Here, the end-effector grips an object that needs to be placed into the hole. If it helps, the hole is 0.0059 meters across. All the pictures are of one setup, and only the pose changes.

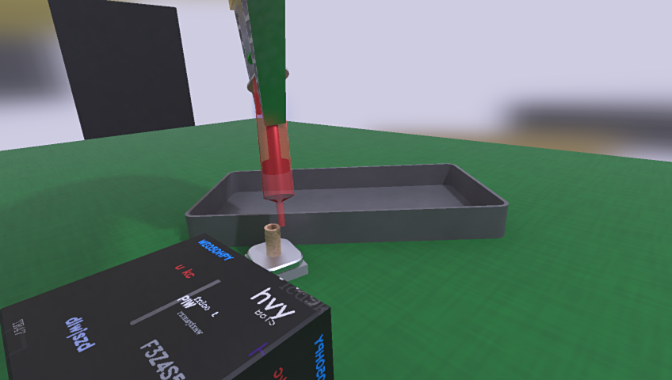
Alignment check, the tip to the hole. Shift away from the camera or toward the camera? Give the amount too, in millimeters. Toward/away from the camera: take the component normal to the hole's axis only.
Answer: Away, 4.7 mm
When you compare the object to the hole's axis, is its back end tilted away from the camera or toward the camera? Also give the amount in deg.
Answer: Away, 32°

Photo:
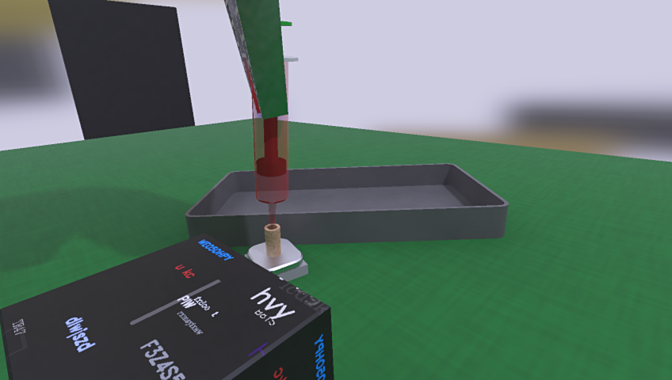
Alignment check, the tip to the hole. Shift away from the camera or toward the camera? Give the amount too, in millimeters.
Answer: Toward, 0.2 mm
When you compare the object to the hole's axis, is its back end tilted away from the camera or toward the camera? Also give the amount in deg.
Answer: Toward, 2°
